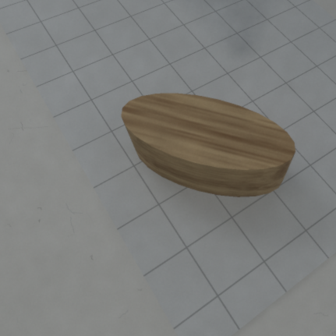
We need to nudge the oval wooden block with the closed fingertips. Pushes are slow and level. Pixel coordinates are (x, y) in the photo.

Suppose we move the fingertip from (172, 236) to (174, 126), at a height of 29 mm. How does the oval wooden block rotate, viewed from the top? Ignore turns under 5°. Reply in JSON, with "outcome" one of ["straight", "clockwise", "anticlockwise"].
{"outcome": "clockwise"}
